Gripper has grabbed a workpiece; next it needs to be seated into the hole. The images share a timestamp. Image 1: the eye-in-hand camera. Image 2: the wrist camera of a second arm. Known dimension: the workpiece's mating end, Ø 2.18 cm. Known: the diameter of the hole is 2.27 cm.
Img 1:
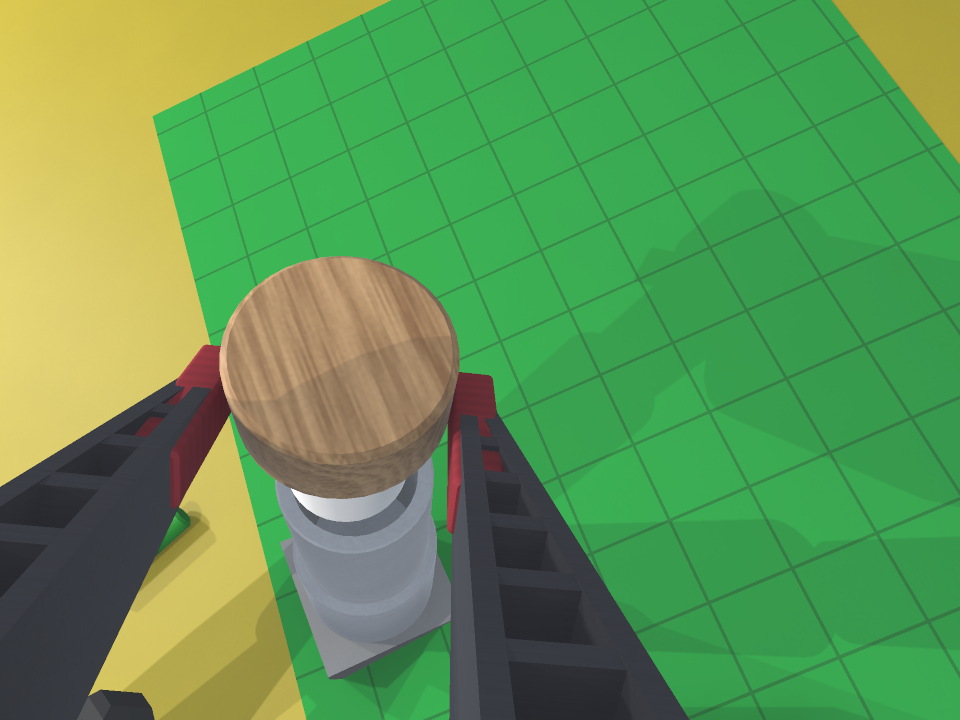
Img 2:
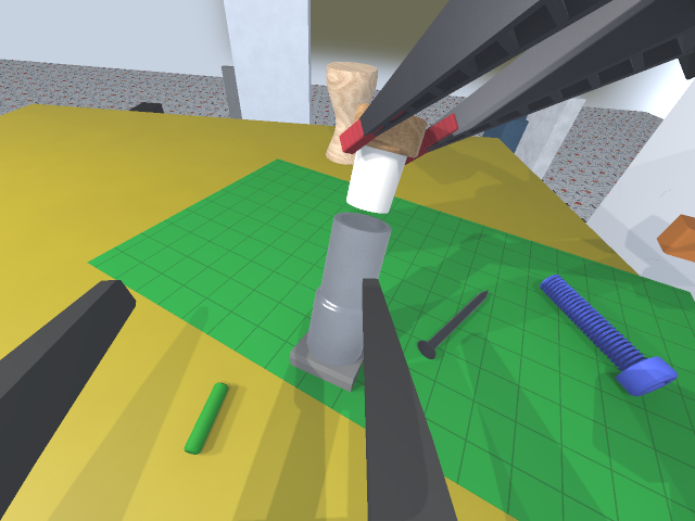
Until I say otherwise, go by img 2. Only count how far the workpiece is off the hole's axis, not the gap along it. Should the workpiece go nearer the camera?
No
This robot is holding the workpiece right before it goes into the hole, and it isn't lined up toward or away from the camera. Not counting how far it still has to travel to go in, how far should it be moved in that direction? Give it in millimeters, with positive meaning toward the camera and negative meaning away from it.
-1.2 mm
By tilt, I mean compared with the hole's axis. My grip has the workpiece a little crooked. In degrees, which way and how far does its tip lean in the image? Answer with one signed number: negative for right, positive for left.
1.9°
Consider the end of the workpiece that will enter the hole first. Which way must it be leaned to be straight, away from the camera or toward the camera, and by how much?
Away from the camera, 1.6°
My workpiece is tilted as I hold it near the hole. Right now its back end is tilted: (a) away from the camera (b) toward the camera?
a
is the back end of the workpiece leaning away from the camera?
yes
